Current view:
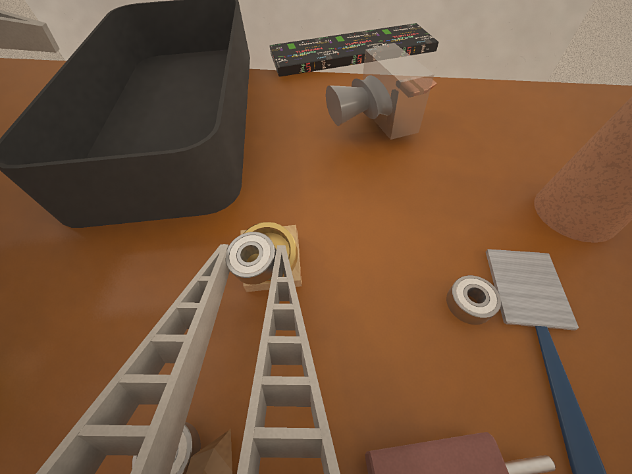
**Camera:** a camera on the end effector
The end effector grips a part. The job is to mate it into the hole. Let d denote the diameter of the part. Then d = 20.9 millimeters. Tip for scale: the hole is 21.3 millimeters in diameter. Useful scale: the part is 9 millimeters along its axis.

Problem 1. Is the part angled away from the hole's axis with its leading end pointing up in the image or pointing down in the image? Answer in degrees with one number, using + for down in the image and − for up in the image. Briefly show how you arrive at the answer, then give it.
Leading end at (255, 261)
10 mm back along its center line: (248, 252)
If it were straight, that would be at (250, 258)
The difference has a component of 6.3 px up in the image
At about 2.43 px/mm, that's 6.3 / 2.43 = 2.6 mm
Its rear end leans asin(2.6 / 10) = 15° that way, so its leading end points down in the image
Answer: 15
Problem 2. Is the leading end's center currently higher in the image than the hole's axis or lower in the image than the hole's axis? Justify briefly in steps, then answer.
Leading end at (255, 261), hole at (266, 250)
Gap along the axis ≈ 5.1 mm
Pushed straight in, it lands at (257, 263)
Its miss has a component of 12.5 px down in the image
Scale that way ≈ 2.17 px/mm
Offset = 12.5 / 2.17 = 5.8 mm
Answer: Lower
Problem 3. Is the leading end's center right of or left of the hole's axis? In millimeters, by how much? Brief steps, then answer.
Leading end at (255, 261), hole at (266, 250)
Gap along the axis ≈ 5.1 mm
Pushed straight in, it lands at (257, 263)
Its miss has a component of 7.8 px left
Scale that way ≈ 2.18 px/mm
Offset = 7.8 / 2.18 = 3.6 mm
Answer: Left, 3.6 mm
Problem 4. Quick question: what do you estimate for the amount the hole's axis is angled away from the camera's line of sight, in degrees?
13 deg
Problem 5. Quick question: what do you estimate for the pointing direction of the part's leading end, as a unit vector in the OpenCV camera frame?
[0.10, 0.46, 0.88]
